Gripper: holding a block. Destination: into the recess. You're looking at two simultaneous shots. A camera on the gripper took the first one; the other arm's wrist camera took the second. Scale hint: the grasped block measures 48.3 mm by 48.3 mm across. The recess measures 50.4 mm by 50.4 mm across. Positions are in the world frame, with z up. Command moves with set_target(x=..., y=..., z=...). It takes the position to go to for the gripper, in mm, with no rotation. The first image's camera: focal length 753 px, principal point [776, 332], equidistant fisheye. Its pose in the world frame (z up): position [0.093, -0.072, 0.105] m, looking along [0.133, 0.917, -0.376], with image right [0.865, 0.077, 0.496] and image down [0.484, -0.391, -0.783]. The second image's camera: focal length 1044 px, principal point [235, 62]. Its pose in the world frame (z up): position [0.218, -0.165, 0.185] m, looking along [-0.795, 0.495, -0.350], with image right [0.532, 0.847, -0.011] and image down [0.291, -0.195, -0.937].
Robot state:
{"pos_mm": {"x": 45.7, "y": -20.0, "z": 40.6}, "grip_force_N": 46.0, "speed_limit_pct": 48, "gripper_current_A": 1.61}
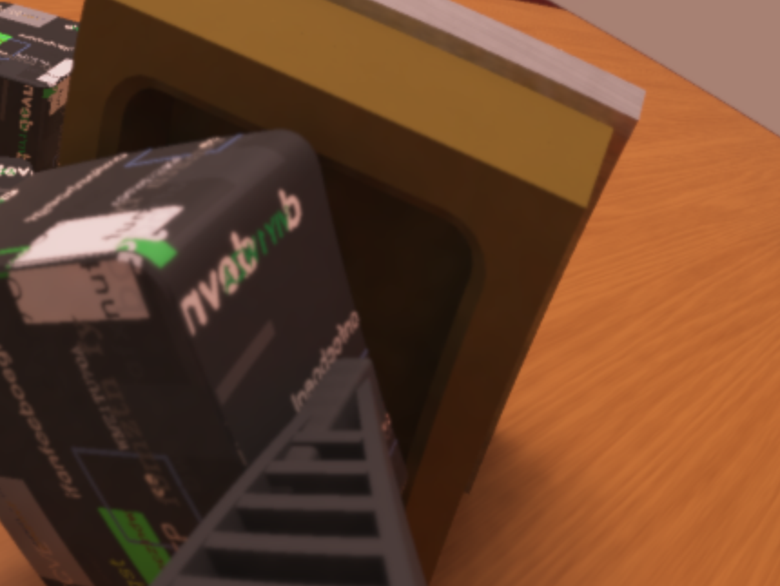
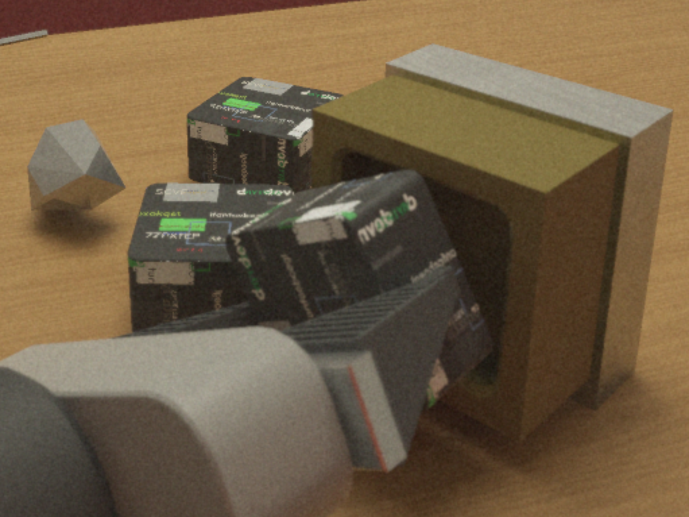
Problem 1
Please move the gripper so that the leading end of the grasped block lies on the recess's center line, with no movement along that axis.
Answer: set_target(x=50.4, y=-18.9, z=40.7)
